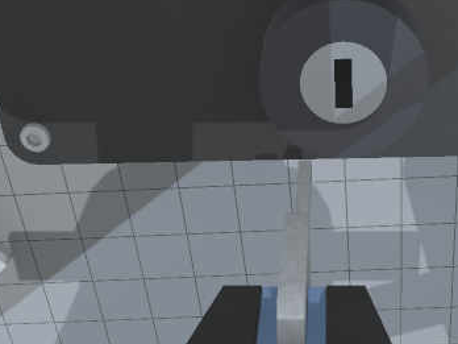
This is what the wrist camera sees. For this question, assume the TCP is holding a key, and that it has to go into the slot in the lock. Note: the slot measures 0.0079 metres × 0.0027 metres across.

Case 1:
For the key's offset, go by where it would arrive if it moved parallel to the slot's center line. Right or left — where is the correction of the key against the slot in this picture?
Right
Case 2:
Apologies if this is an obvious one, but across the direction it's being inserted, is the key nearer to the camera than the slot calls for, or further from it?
further
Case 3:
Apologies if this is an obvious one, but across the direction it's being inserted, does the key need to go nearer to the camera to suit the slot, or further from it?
nearer
